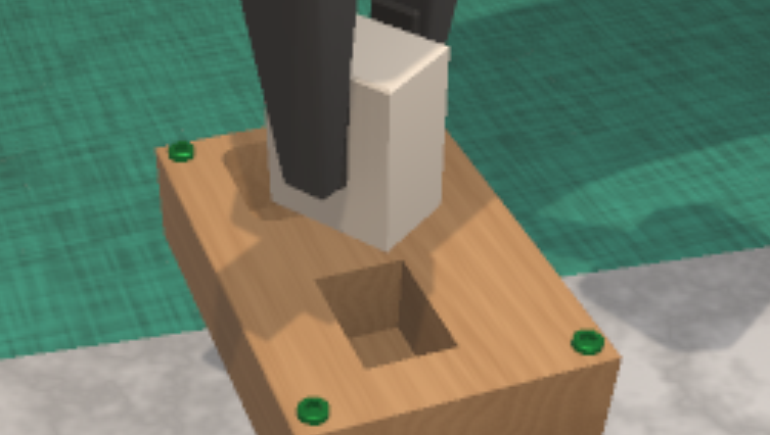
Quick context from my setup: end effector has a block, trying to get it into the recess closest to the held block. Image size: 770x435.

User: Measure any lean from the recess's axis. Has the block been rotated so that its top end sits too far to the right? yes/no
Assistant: no
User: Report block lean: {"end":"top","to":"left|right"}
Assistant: {"end":"top","to":"left"}
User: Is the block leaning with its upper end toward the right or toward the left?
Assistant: Its upper end is leaning toward the left.
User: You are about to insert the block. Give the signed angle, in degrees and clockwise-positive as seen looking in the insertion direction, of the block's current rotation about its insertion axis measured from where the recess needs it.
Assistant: -33°
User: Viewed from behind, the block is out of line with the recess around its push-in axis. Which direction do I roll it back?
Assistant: Clockwise
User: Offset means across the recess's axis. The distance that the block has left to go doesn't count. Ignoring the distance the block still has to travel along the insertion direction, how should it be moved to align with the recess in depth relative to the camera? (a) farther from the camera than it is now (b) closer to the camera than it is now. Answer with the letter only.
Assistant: a
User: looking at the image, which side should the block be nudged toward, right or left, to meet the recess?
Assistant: right
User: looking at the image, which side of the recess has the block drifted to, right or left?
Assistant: left
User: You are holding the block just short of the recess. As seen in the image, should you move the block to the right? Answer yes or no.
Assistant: Yes
